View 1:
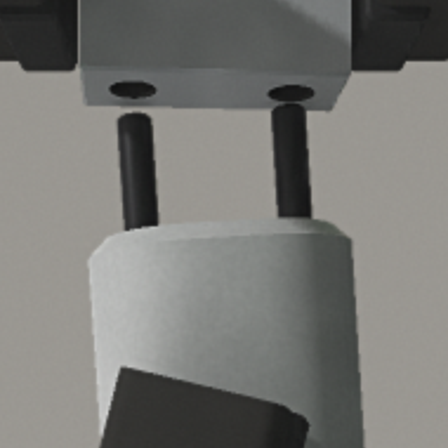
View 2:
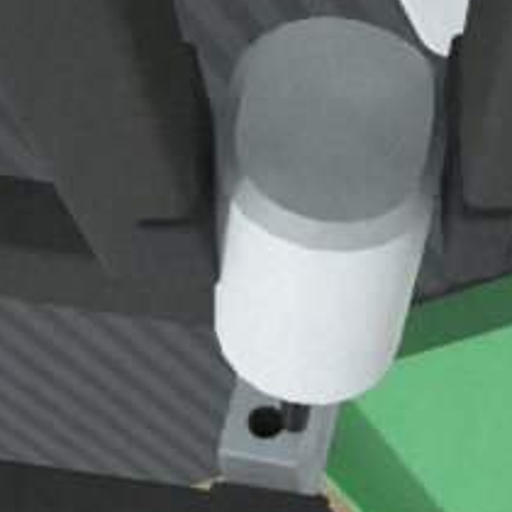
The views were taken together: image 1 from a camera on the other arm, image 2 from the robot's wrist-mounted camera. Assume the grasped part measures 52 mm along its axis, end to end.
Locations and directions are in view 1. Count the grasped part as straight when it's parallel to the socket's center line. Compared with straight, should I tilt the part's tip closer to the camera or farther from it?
Farther from the camera.

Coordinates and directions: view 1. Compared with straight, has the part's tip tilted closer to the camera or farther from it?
Closer to the camera.

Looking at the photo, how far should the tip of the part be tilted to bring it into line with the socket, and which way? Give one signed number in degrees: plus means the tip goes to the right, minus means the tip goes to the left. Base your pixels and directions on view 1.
3.5°

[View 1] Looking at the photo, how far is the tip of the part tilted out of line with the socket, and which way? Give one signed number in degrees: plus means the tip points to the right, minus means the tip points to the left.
-3.5°

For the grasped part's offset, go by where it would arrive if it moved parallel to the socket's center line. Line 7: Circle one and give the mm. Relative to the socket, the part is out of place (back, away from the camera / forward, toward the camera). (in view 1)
Back, away from the camera, 4.0 mm
